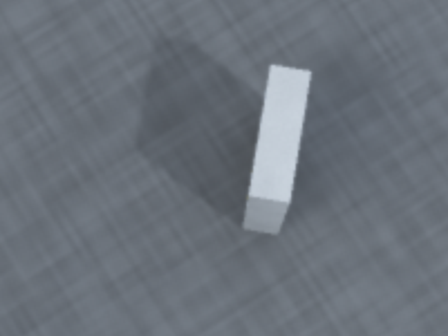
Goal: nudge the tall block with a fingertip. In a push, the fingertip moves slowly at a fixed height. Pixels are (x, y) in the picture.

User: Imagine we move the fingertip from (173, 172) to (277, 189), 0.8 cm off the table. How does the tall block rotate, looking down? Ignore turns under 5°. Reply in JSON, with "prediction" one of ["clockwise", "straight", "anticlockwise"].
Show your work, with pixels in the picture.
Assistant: In the picture, it goes mostly right.
The center of mass is at (274, 155). Projected to the push's height, it's at (270, 170).
The push's line passes below the center of mass.
Pushing right, below the center of mass, turns it counterclockwise.
Answer: {"prediction": "anticlockwise"}
